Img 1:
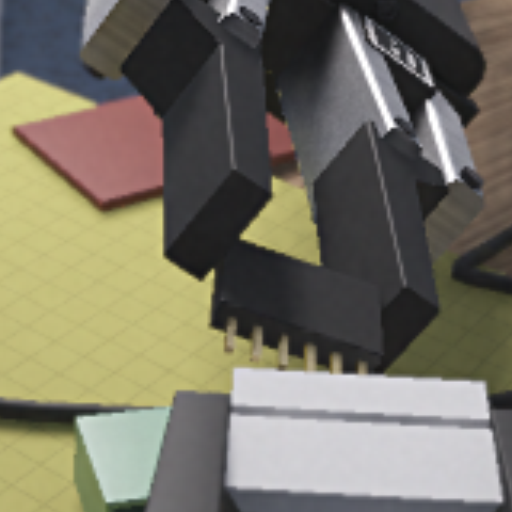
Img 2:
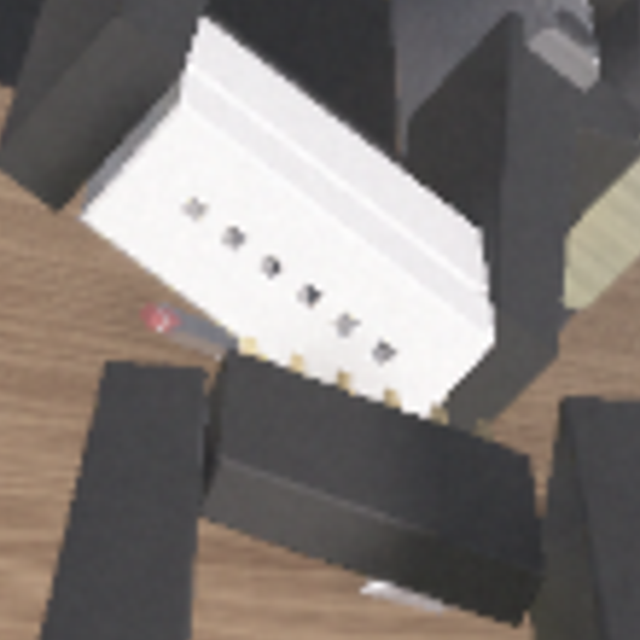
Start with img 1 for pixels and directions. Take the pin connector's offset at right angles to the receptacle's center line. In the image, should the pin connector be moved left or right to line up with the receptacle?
Right
